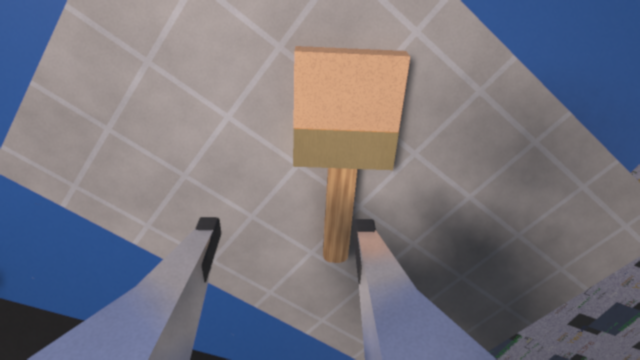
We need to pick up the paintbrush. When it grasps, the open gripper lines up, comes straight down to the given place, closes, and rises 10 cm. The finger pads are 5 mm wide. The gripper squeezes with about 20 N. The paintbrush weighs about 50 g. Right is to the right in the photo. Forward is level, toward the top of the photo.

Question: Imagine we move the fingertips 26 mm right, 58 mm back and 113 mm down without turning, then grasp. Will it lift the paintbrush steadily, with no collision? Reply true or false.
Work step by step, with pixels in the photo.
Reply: Open fingertips: [304, 191] and [376, 191]
Their height above the table: 6 mm
Way in: clear.
The fingers overlap it by 6 mm from their tips.
Width at the pads: 17 mm
Once gripped, the pads press on it head-on.
Weight: about 50 g
Center of mass: [343, 147], 33 mm horizontally from the middle of where it's gripped
The pads can hold that.
Answer: true

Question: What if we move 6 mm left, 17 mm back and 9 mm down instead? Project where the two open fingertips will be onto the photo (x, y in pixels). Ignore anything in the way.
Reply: [215, 246] and [334, 247]

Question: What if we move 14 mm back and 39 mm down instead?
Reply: [242, 197] and [346, 198]

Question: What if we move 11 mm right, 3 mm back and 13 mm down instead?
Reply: [256, 211] and [379, 213]

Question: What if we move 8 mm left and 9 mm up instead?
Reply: [193, 242] and [332, 243]
